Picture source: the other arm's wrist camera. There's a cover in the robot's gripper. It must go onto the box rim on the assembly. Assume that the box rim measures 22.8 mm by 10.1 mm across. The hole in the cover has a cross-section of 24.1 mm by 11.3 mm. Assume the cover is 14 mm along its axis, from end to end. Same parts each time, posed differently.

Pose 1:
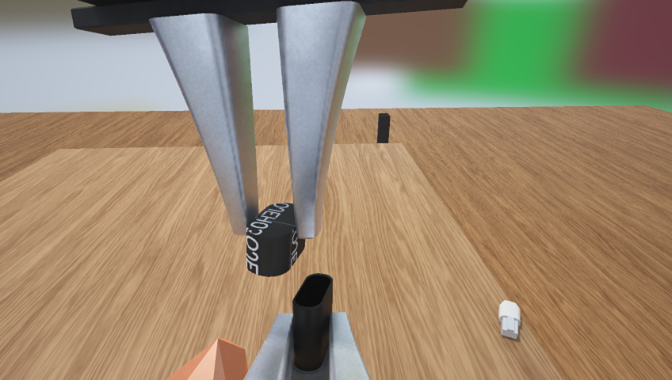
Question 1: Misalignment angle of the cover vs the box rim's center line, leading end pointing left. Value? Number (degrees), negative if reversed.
4

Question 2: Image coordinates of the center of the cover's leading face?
(277, 255)

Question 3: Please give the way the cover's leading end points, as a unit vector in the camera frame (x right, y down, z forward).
[-0.09, 0.93, 0.35]

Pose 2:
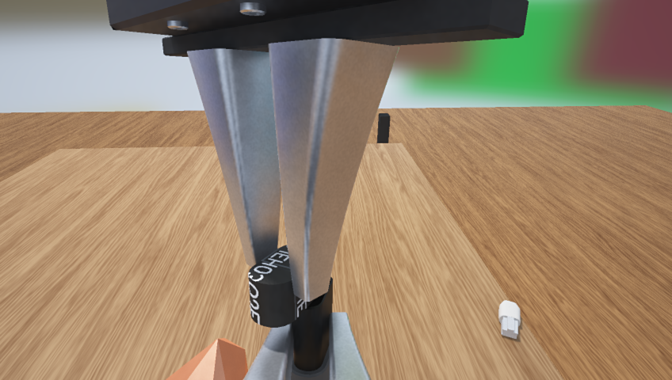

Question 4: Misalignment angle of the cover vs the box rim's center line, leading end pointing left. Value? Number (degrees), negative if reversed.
0

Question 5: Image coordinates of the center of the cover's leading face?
(287, 301)

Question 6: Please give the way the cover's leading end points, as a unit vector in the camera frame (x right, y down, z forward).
[-0.02, 0.96, 0.29]

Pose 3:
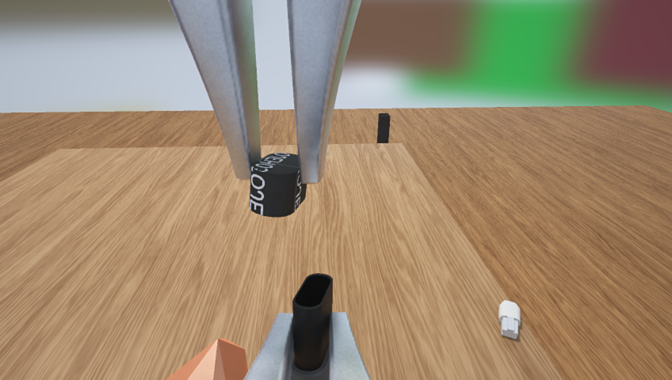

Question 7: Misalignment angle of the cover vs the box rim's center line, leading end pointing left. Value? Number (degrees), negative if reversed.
6

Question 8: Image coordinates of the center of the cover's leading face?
(279, 202)

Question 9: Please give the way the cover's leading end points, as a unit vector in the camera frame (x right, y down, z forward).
[-0.12, 0.94, 0.32]

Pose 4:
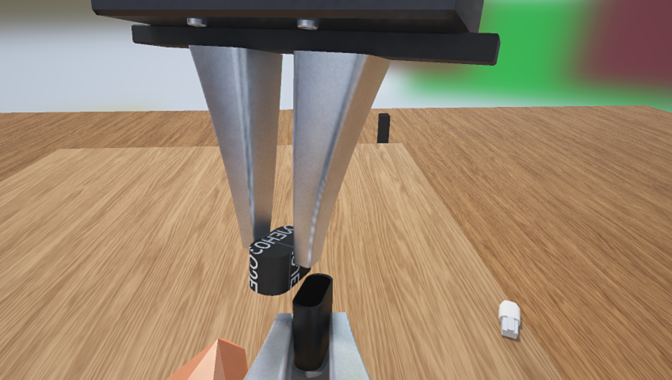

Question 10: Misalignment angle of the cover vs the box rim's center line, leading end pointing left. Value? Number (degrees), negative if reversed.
3

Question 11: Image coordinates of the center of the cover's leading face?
(281, 275)

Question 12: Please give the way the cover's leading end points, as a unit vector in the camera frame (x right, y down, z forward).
[-0.08, 0.95, 0.30]

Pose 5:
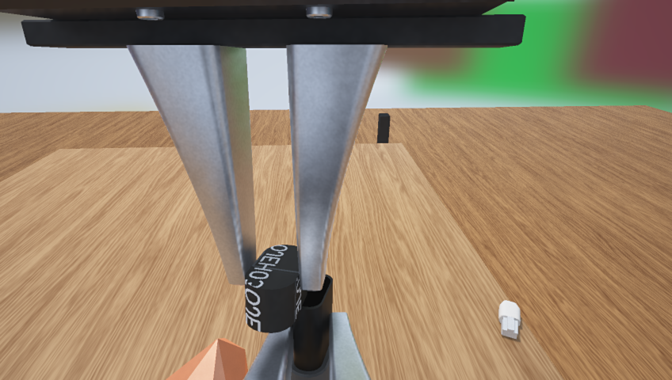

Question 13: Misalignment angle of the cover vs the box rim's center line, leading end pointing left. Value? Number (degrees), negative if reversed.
2

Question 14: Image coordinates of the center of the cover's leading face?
(278, 304)

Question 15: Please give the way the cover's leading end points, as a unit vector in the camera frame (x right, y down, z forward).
[-0.06, 0.95, 0.30]

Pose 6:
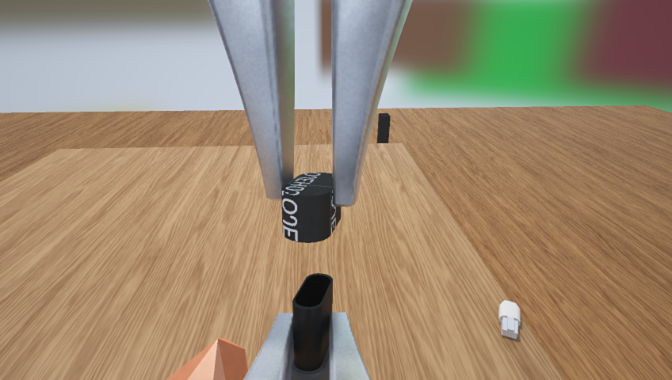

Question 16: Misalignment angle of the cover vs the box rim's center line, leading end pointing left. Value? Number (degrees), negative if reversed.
0

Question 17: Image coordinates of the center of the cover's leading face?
(313, 225)

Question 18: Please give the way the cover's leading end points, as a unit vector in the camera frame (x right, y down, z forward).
[-0.01, 0.96, 0.29]

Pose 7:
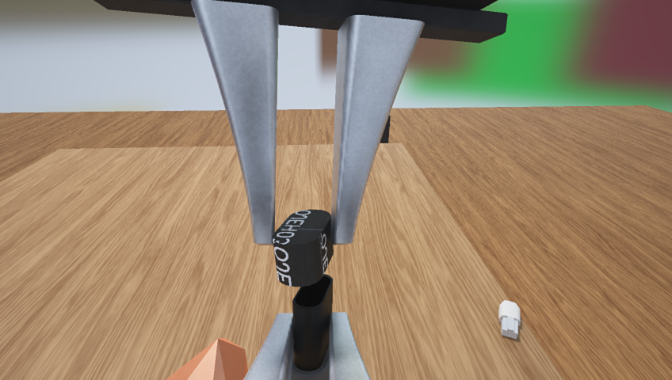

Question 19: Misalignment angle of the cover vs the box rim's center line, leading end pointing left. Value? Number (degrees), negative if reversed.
-4

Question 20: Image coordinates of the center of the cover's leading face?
(307, 264)

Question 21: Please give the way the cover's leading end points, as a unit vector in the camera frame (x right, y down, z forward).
[0.06, 0.95, 0.32]

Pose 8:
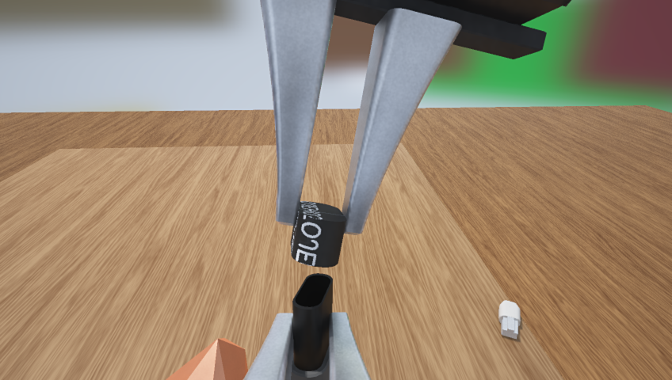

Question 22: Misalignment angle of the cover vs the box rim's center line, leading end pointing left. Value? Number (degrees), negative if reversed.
10

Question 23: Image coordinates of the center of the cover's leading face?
(313, 252)

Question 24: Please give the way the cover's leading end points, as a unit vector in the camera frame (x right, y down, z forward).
[-0.18, 0.97, 0.13]
